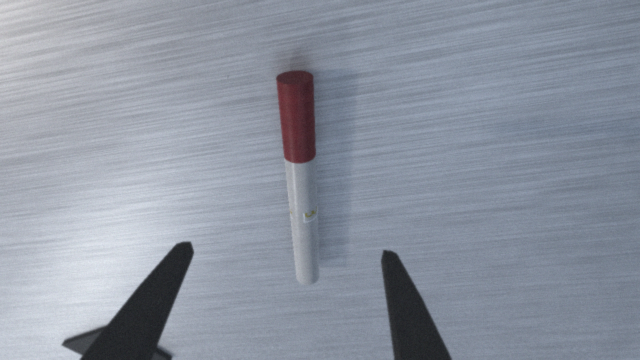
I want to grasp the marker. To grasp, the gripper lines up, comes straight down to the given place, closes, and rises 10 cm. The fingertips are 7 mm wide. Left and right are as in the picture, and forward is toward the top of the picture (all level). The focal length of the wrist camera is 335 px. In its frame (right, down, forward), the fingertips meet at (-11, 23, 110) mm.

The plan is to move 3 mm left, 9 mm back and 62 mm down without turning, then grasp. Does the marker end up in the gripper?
No
